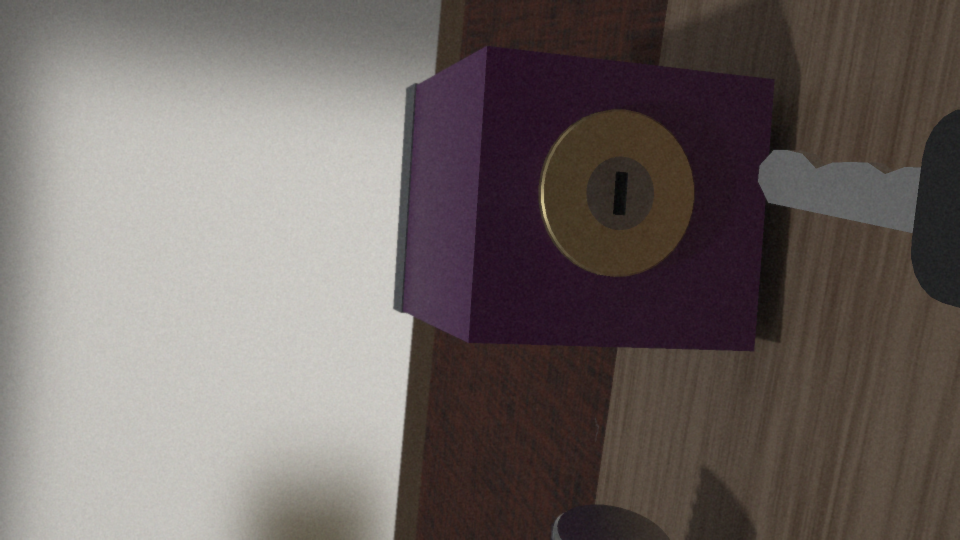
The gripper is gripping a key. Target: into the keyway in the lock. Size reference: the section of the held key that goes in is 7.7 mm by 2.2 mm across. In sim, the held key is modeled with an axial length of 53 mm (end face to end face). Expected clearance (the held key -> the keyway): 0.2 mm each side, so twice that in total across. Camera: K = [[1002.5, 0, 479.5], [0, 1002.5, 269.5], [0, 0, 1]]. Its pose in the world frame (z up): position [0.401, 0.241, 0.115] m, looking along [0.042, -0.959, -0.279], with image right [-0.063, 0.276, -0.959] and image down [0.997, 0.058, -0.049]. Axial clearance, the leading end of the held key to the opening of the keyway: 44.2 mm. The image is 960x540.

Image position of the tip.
(765, 173)

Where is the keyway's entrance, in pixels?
(620, 193)

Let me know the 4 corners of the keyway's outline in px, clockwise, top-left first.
(615, 171), (628, 172), (625, 215), (612, 214)

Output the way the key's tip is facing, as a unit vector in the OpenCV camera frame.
[-0.32, -0.19, 0.93]

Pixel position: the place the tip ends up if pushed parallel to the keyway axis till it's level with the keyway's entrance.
(635, 181)

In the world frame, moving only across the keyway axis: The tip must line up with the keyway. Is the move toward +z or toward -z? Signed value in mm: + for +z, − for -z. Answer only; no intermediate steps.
3

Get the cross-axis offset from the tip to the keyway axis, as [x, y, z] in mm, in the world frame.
[2.4, 0.0, 2.8]

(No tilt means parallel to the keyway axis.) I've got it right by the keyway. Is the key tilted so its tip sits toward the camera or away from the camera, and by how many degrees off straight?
Tip toward the camera, 3°

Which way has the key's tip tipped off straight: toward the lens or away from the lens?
Toward the lens, by 3°.

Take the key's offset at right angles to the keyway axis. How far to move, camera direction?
3 mm toward the camera.

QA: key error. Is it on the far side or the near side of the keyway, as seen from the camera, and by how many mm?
Far side, 3 mm

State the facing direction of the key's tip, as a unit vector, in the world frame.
[-0.13, -0.99, 0.06]

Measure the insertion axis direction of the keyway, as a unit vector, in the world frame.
[0.00, -1.00, 0.00]

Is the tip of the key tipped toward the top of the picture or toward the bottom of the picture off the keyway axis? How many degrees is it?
up, 8°

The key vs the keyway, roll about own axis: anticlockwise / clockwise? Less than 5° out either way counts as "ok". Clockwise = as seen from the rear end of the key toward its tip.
ok

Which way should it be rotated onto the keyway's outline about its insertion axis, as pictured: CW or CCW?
CW

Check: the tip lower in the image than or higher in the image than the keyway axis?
higher
